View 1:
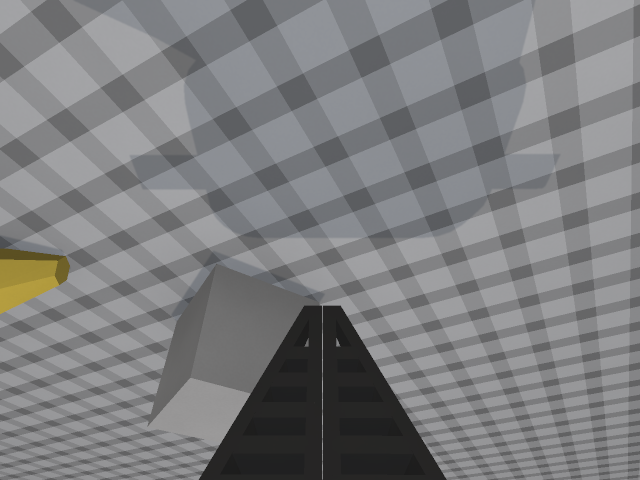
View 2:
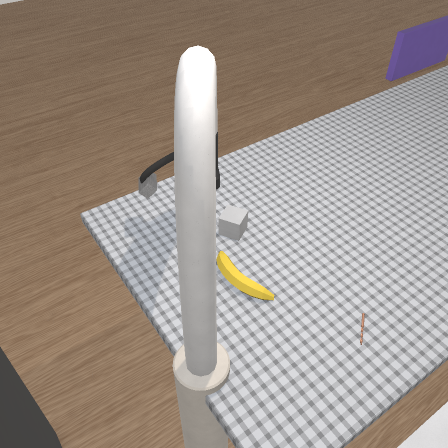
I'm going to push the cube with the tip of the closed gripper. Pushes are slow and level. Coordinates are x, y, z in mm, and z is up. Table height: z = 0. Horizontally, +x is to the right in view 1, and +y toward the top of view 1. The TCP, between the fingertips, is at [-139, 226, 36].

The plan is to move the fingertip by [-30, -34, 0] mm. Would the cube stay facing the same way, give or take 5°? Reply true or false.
false
